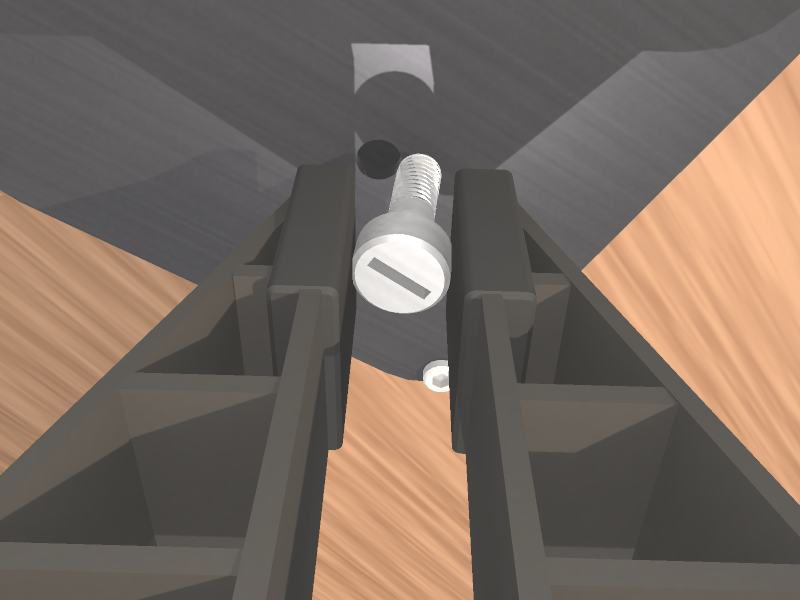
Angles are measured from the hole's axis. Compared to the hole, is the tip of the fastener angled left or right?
Right.
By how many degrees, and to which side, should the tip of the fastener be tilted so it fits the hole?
6° to the left
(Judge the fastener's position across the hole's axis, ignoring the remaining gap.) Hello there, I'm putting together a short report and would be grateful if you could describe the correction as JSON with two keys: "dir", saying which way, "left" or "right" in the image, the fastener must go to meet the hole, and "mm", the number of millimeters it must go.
{"dir": "left", "mm": 5.6}
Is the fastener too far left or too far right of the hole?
right
